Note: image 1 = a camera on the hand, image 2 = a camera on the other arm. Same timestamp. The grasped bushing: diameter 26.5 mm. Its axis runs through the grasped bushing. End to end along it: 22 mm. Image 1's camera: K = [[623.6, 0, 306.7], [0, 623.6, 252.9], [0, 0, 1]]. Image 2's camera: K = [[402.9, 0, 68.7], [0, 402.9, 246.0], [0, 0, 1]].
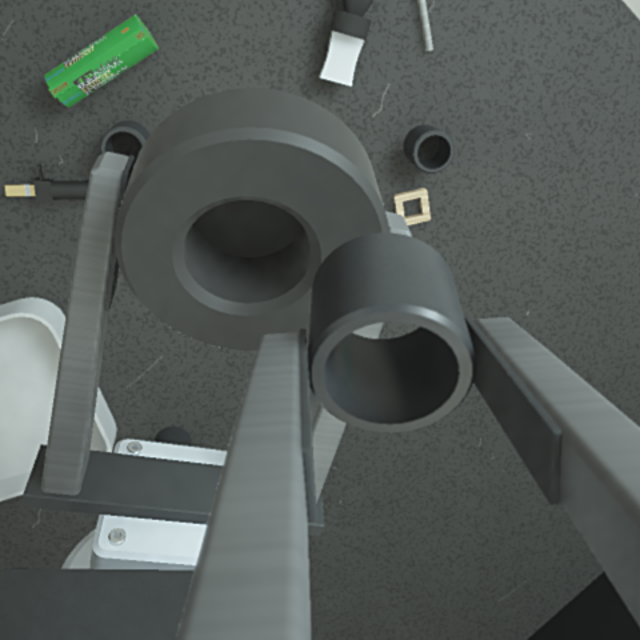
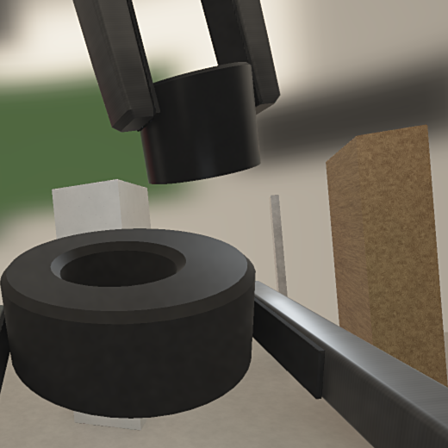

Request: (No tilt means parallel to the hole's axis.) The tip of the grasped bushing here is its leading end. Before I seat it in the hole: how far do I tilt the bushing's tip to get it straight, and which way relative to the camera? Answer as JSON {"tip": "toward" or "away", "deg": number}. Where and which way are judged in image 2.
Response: {"tip": "away", "deg": 2}
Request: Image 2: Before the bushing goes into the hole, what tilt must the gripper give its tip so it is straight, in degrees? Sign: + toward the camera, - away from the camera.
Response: -2°
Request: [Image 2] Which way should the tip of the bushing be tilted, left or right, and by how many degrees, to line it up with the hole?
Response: Left, 8 degrees
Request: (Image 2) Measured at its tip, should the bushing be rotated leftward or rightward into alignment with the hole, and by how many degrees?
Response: Leftward, 8°
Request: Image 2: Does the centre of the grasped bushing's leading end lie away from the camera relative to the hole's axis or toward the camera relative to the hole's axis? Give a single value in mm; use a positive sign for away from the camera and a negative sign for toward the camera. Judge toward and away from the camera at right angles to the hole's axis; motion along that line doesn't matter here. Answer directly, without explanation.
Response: 16
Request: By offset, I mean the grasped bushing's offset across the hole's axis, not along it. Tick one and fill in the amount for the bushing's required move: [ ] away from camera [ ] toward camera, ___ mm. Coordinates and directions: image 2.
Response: Toward camera, 16 mm
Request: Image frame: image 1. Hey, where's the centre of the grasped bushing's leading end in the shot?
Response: (382, 294)
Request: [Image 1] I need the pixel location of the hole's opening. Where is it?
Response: (247, 260)
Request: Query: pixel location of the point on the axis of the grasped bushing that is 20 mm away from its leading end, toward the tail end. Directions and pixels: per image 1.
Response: (390, 366)
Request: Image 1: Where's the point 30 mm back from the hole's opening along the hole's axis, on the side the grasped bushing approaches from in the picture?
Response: (244, 364)
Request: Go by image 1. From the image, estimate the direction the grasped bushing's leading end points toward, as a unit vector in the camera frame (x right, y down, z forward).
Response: [0.04, -0.51, 0.86]
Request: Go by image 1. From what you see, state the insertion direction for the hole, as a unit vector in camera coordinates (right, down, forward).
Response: [-0.06, -0.59, 0.81]
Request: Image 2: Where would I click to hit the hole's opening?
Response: (116, 260)
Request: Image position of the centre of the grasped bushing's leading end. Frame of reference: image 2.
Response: (202, 172)
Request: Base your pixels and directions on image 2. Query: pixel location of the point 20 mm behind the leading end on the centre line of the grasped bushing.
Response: (190, 88)
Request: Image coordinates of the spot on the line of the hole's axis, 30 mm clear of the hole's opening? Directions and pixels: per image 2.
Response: (109, 127)
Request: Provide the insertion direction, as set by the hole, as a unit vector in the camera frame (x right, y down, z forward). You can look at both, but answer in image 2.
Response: [0.09, 0.95, 0.29]
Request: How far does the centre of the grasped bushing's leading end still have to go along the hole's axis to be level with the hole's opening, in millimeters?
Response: 17 mm
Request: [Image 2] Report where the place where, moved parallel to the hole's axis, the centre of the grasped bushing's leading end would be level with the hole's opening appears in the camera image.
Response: (201, 238)
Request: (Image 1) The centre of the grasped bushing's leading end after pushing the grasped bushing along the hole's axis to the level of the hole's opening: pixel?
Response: (369, 241)
